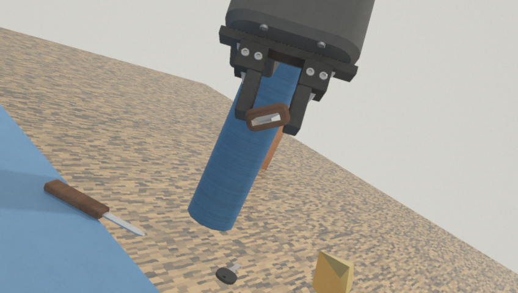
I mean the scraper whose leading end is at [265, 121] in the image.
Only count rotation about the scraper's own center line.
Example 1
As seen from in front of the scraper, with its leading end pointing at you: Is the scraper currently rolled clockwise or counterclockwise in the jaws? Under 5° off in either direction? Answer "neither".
counterclockwise

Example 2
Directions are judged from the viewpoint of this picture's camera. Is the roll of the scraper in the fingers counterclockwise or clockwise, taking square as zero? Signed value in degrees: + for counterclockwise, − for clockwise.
+29

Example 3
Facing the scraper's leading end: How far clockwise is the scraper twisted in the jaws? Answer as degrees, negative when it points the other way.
-29
